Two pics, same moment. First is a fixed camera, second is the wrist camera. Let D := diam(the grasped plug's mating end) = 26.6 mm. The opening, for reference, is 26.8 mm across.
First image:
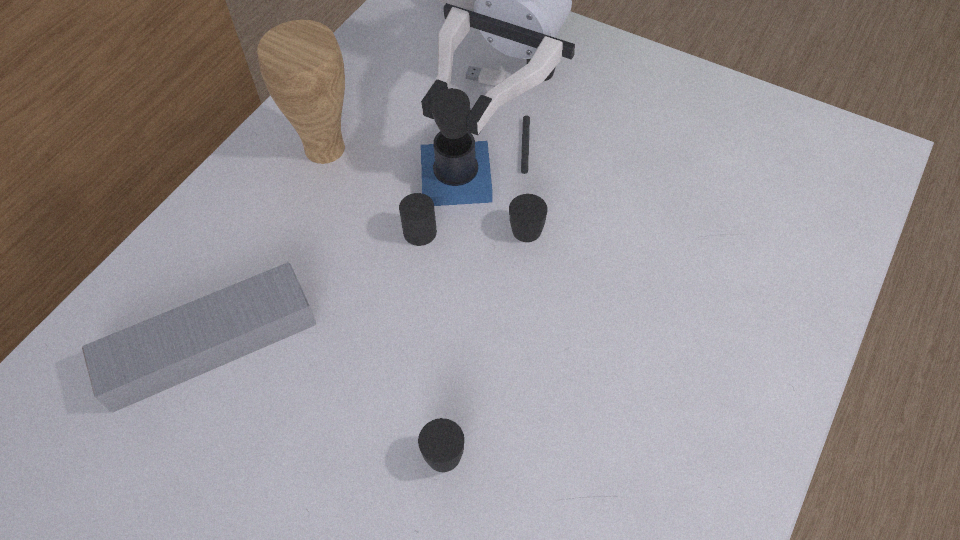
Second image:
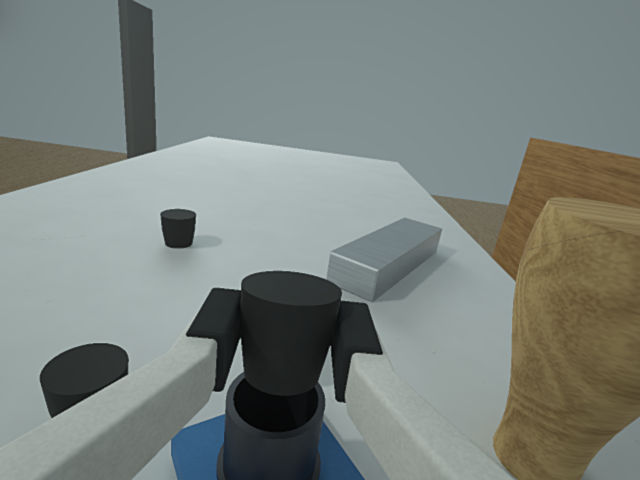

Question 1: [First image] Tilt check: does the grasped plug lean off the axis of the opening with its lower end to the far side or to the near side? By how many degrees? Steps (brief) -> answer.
If it were straight, the grasped plug would be seen about 43° from end-on
It's seen about 36° from end-on
Its tail end leans 43 - 36 = 7° to the near side, so its lower end points to the far side
Answer: Far side, 7°
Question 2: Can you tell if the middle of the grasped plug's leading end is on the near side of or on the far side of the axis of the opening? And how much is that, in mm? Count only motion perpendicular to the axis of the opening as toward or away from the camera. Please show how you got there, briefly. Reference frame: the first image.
The first image: lower end at x=454, y=126, opening at x=454, y=142
The second image: lower end at x=282, y=372, opening at x=276, y=396
Let g be the gap along the axis, d the offset away from the first image's camera, and s the offset to the right in the first image
s ≈ 1.2 mm
In the first image it looks 11.5 mm out along the axis: 0.67 g + 0.74 d = 11.5
In the second image it looks 6.7 mm out along the axis: 0.72 g - 0.6 d - 0.35 s = 6.7
Solving: g = 13.0 mm, d = 3.8 mm
Answer: Far side, 3.8 mm
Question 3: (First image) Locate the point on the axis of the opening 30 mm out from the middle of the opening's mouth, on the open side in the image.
x=452, y=113
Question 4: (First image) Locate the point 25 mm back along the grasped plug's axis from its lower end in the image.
x=450, y=105
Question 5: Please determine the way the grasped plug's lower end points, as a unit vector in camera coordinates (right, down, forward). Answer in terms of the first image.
[0.10, 0.41, 0.91]
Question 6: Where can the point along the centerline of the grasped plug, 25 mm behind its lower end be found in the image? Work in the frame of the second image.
x=291, y=291
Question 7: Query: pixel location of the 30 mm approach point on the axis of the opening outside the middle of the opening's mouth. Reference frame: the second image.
x=285, y=315
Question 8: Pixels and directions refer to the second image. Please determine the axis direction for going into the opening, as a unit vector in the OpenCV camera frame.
[-0.13, 0.93, 0.36]
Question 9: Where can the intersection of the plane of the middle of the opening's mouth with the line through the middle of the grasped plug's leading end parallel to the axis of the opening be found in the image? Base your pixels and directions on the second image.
x=278, y=406
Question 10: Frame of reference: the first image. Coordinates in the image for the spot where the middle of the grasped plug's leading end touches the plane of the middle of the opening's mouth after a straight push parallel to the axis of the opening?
x=455, y=138
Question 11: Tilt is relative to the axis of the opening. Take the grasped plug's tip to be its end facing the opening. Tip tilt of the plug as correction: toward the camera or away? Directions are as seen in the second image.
As correction, the tip should be tilted 9° away from the camera.
